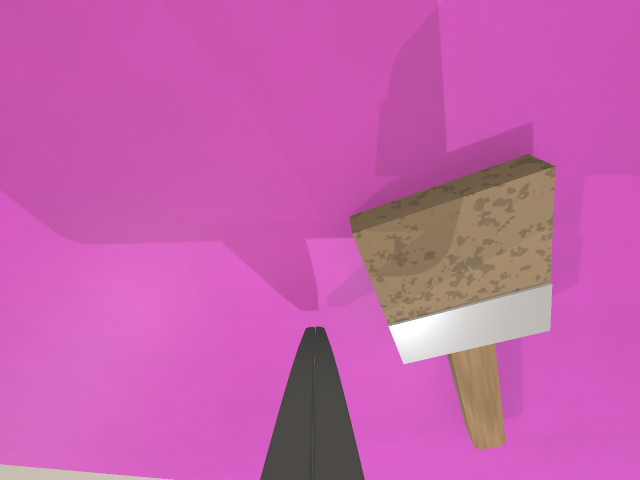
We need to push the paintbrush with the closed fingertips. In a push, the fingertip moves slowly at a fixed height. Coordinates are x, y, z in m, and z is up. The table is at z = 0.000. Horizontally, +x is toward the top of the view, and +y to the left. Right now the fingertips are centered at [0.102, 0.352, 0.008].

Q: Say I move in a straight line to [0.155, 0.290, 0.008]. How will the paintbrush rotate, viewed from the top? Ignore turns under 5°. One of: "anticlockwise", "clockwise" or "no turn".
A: clockwise

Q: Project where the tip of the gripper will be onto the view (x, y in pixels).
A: [507, 219]

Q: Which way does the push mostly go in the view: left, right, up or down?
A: right
